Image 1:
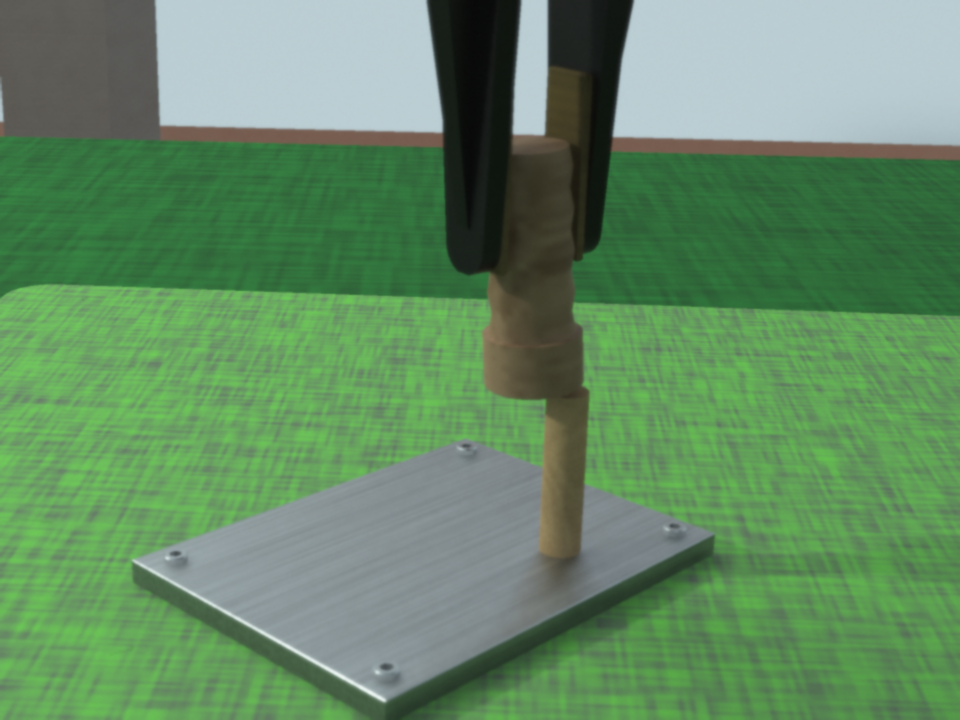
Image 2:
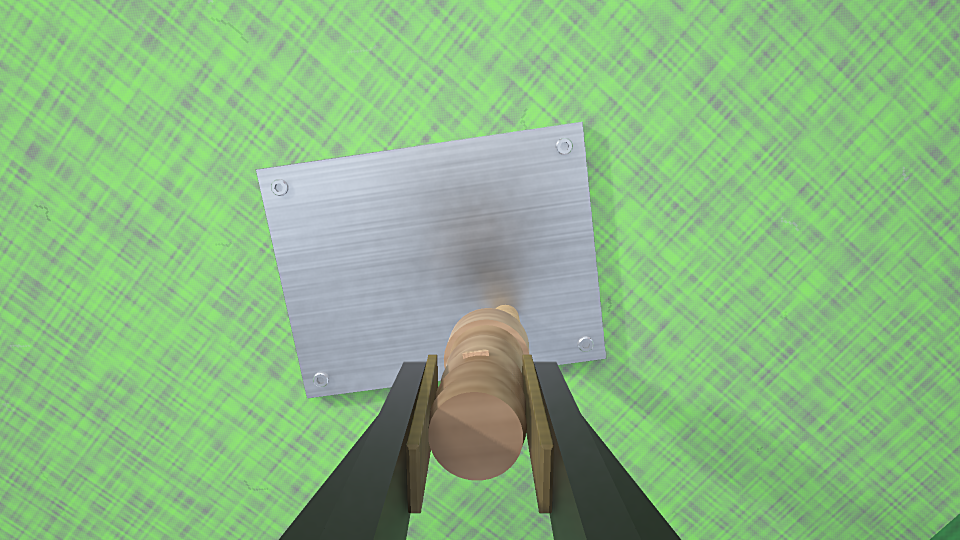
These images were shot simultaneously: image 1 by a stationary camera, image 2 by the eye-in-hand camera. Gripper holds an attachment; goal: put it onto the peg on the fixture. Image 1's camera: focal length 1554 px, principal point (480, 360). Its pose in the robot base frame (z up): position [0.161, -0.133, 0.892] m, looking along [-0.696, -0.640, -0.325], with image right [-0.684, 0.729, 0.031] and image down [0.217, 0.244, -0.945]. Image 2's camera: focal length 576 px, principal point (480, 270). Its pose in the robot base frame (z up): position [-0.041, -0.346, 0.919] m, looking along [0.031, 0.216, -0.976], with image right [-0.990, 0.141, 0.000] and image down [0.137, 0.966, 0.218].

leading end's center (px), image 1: (533, 382)
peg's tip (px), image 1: (568, 390)
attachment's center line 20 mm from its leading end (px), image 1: (530, 274)
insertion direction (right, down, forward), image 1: [-0.03, 0.95, 0.32]
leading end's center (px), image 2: (488, 346)
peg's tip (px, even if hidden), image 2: (510, 359)
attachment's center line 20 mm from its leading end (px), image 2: (483, 380)
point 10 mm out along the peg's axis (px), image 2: (513, 377)
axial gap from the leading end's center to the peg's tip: 1 mm
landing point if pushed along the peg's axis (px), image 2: (488, 344)
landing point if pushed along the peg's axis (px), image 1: (533, 390)
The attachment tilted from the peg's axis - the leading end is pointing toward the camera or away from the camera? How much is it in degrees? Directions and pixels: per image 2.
2 deg away
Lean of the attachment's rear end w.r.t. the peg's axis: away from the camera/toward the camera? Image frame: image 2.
toward
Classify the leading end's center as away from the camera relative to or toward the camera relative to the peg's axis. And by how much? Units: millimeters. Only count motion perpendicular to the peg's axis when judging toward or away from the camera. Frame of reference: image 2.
4 mm toward
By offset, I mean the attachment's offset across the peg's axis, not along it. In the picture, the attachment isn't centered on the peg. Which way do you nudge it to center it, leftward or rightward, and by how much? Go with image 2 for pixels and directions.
Rightward, 5 mm
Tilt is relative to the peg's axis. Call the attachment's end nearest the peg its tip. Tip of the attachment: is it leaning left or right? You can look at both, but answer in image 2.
Right.
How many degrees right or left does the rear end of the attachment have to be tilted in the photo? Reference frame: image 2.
3° right.
